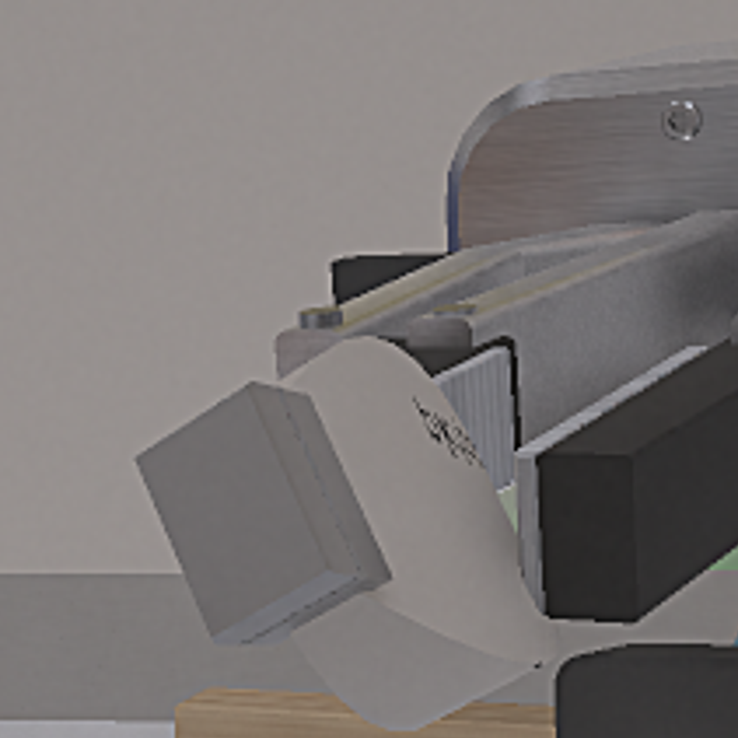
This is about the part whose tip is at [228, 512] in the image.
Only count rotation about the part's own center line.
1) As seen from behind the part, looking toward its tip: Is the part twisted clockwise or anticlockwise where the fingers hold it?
clockwise
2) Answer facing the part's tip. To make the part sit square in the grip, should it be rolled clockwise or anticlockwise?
clockwise
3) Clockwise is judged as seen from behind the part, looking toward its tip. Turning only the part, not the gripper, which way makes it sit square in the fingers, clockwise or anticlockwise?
anticlockwise
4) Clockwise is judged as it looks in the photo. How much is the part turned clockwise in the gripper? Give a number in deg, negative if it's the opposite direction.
-31
